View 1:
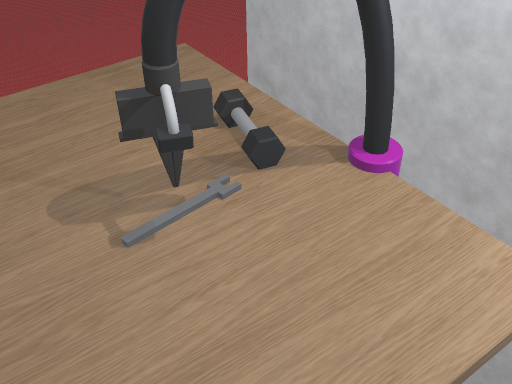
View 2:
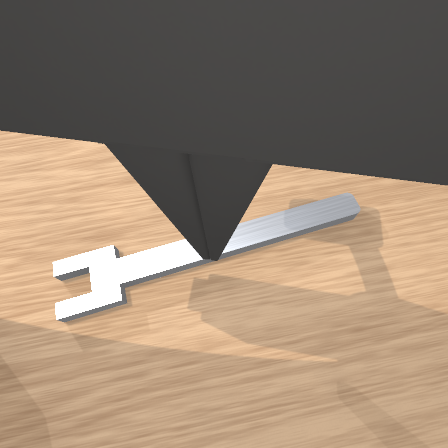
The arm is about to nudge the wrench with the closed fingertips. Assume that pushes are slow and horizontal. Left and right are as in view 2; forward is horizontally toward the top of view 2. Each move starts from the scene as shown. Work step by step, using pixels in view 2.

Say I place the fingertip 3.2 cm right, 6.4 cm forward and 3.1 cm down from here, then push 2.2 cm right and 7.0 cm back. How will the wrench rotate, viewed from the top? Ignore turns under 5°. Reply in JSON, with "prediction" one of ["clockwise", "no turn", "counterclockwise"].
Center of mass: [200, 249]
Path: [260, 185] to [301, 281]
Looking along the push, its line passes 5.4 cm left of the center of mass.
Pushing on the left turns it clockwise.
Answer: {"prediction": "clockwise"}

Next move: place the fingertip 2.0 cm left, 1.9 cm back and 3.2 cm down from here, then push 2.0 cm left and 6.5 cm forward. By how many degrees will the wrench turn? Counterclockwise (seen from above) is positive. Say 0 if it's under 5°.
Center of mass: [200, 249]
Path: [181, 303] to [158, 209]
Looking along the push, its line passes 2.0 cm left of the center of mass.
Pushing on the left turns it clockwise.
Answer: -26
